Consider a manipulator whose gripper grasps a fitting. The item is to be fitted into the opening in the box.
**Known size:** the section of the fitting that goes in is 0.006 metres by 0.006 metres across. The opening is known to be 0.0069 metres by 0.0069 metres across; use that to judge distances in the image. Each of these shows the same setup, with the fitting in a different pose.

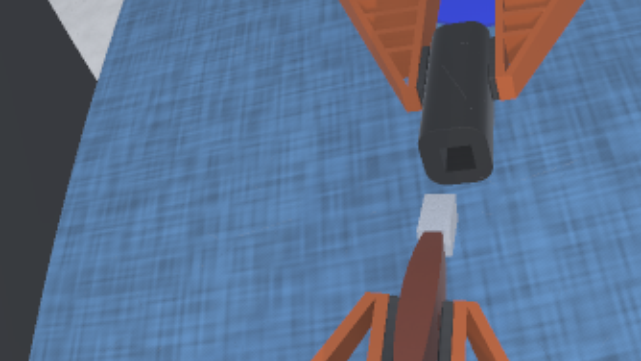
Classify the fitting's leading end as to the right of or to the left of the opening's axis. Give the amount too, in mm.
left, 2.6 mm

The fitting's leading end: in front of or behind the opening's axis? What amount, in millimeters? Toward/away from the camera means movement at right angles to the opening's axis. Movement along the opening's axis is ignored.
in front, 1.3 mm

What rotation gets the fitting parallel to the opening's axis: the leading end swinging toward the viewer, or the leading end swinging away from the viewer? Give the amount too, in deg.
toward, 11°

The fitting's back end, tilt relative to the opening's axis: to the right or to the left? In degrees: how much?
left, 3°
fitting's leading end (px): (441, 205)
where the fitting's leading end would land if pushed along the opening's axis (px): (446, 153)
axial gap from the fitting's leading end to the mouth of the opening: 15.5 mm

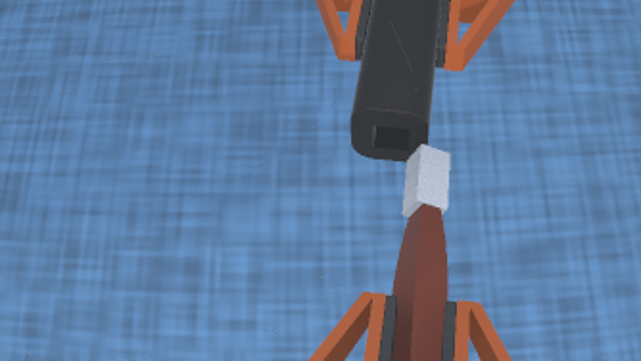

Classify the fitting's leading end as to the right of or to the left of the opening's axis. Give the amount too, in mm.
right, 7.4 mm

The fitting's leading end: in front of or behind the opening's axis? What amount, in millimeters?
in front, 0.9 mm

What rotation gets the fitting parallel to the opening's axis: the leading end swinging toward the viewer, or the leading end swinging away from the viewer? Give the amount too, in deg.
0°

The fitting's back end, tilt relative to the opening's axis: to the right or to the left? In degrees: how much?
right, 1°
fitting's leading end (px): (428, 156)
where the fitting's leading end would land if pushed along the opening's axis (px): (430, 140)
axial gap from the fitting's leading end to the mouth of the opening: 3.7 mm

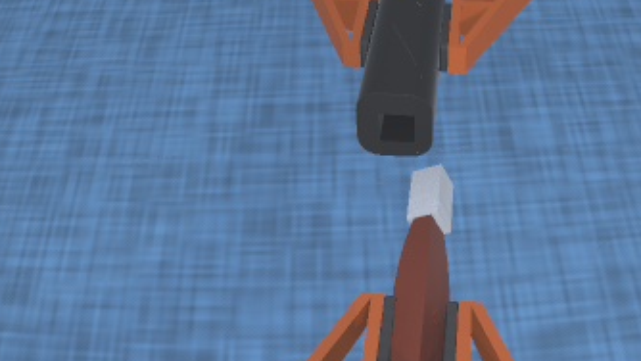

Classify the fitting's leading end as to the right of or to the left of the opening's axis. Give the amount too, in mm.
right, 8.1 mm

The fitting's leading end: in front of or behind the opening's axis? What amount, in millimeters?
behind, 6.0 mm

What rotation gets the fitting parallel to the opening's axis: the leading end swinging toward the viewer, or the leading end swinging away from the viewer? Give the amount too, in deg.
0°

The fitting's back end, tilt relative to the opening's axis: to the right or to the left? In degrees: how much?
0°
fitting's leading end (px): (433, 177)
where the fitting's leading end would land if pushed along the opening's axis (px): (435, 155)
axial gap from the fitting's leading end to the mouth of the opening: 6.1 mm

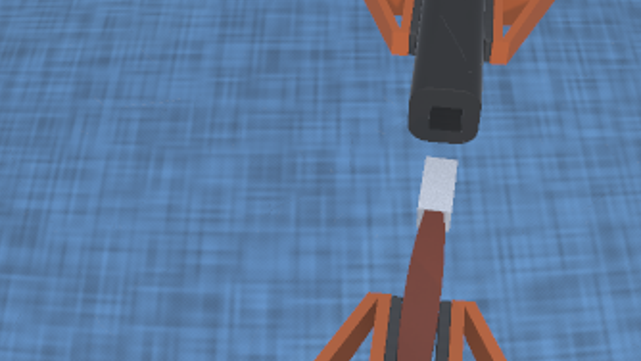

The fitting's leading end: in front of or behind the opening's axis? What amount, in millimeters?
in front, 3.1 mm

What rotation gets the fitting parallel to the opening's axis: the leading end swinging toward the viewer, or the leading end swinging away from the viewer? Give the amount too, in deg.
0°

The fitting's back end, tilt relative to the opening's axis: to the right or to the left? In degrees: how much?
left, 3°
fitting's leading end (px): (440, 168)
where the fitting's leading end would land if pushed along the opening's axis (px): (445, 108)
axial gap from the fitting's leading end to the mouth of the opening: 15.9 mm

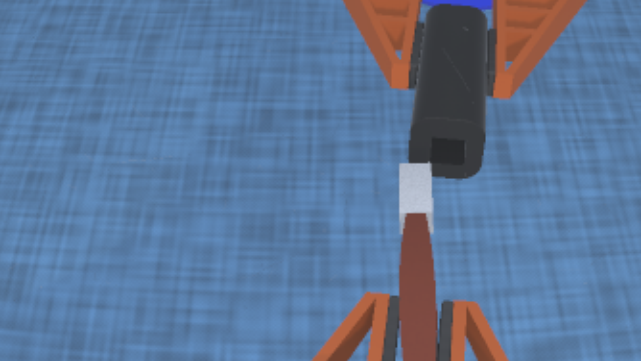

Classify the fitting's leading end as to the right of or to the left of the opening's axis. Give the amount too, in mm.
left, 5.9 mm

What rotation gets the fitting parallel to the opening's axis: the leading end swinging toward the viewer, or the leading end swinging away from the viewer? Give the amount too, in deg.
away, 2°

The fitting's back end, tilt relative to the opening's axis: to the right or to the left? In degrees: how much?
right, 5°
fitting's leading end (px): (415, 173)
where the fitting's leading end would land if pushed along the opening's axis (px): (418, 149)
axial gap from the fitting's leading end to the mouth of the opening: 6.8 mm

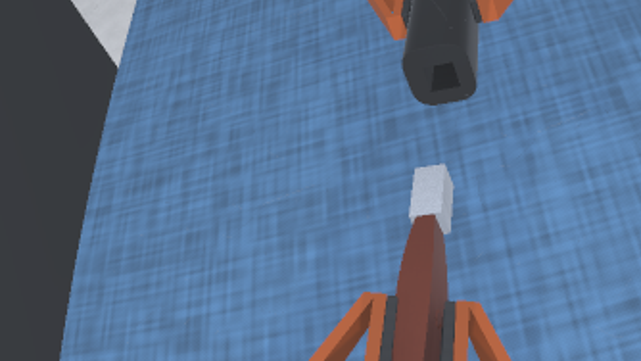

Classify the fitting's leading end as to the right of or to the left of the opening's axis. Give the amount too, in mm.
right, 0.3 mm

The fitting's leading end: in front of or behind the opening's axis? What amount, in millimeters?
behind, 1.4 mm

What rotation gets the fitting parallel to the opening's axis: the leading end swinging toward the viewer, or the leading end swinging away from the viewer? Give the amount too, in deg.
away, 1°

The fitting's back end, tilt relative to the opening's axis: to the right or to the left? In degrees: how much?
0°
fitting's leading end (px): (434, 176)
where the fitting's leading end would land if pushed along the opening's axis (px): (442, 82)
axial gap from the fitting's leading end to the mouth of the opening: 29.0 mm

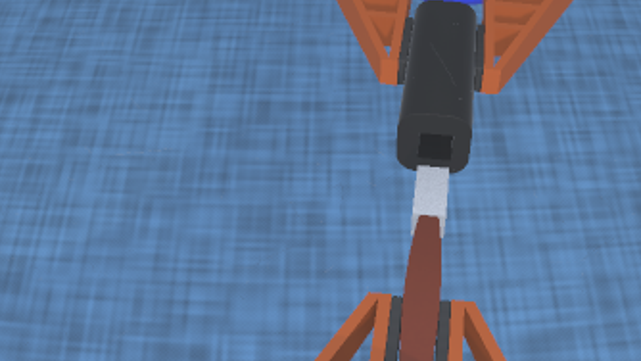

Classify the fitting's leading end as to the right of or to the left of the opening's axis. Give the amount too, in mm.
0.0 mm

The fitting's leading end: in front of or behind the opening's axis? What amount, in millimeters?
0.0 mm

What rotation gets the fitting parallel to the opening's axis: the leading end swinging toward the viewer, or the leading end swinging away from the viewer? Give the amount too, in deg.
0°

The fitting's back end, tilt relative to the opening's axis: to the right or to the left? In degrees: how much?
0°
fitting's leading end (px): (432, 177)
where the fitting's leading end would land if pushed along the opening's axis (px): (435, 147)
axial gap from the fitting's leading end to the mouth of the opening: 8.5 mm

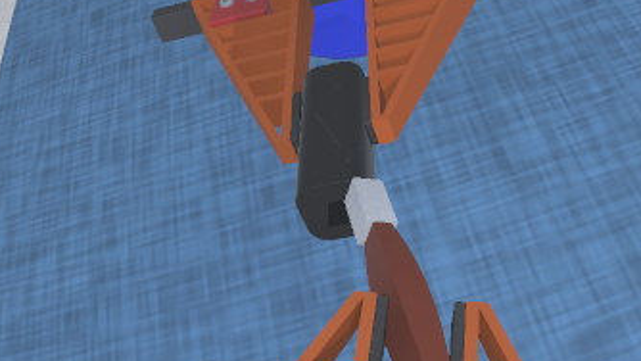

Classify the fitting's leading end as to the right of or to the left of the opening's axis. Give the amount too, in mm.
right, 4.7 mm

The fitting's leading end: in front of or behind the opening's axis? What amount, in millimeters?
in front, 8.4 mm

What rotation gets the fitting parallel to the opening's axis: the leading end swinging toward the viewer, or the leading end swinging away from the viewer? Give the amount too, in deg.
toward, 3°

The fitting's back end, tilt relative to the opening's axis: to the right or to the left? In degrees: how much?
right, 11°
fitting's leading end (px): (362, 190)
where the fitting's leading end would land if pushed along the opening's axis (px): (362, 183)
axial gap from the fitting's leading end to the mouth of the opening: 1.8 mm
